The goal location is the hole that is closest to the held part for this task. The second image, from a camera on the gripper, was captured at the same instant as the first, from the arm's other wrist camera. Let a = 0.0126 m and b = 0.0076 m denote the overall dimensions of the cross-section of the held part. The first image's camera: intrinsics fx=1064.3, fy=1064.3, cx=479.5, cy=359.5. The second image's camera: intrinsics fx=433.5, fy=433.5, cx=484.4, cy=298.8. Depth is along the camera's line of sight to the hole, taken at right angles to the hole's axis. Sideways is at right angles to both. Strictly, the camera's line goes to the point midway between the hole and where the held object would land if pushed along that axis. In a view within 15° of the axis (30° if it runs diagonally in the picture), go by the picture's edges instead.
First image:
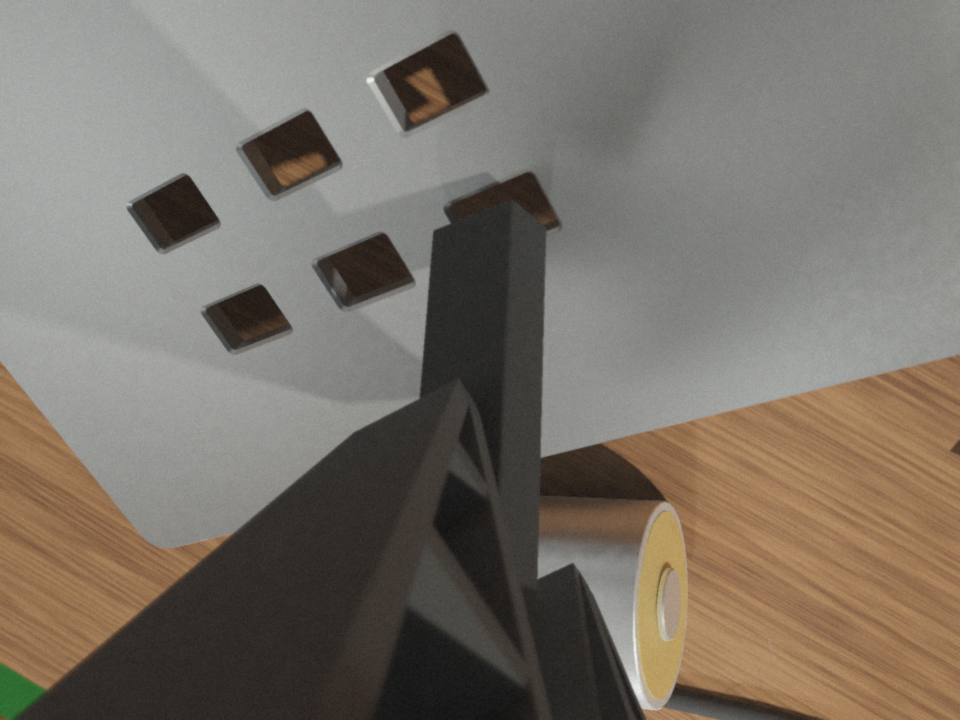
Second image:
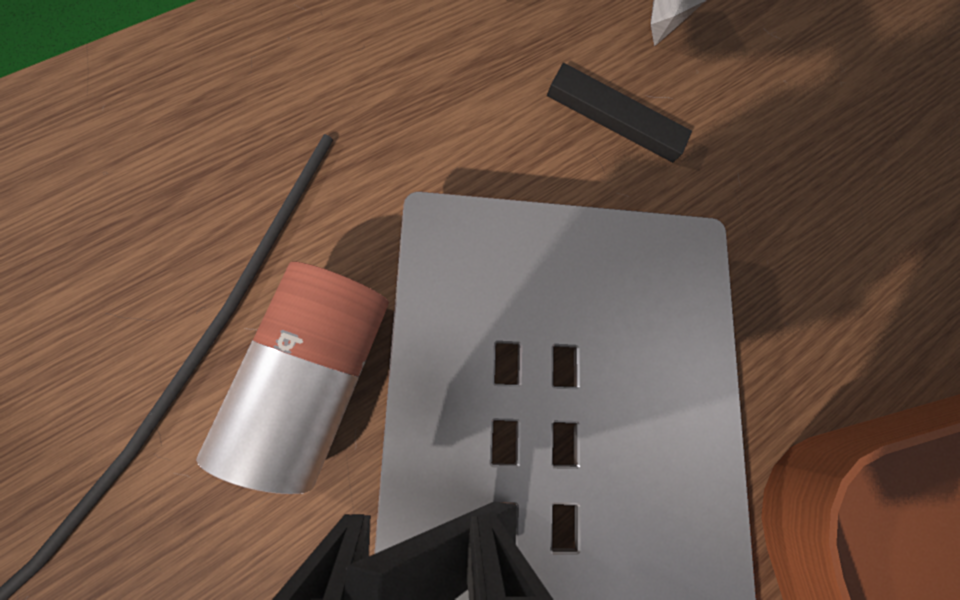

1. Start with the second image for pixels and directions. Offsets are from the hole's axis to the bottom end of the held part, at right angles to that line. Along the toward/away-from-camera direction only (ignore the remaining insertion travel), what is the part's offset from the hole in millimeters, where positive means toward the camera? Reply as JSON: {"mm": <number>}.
{"mm": 0.9}

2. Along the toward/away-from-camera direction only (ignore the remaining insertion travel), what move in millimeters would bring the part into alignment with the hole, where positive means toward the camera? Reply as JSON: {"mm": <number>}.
{"mm": -0.9}

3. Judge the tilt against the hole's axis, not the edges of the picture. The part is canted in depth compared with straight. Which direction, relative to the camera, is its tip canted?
Away from the camera

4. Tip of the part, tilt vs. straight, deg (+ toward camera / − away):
-19.8°

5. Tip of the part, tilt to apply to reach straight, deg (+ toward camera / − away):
19.8°

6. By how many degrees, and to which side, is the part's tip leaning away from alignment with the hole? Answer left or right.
26.2 degrees, right

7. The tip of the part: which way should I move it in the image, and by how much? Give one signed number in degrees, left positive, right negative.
26.2°
